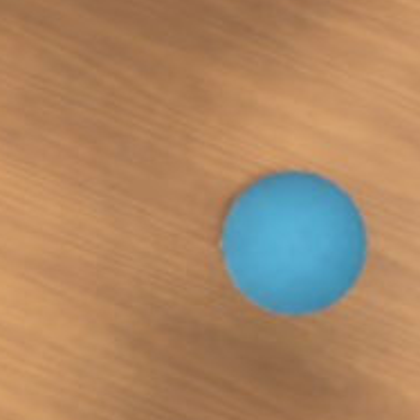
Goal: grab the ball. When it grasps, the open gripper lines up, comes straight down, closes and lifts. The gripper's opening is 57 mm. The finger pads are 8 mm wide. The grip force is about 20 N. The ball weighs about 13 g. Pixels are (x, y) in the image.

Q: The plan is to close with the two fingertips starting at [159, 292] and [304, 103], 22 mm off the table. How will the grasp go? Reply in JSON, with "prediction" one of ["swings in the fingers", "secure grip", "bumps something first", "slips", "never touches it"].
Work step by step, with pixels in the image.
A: Way in: clear.
The fingers overlap it by 6 mm from their tips.
They meet a corner or a slope.
That's too steep for friction to hold.
Answer: {"prediction": "slips"}
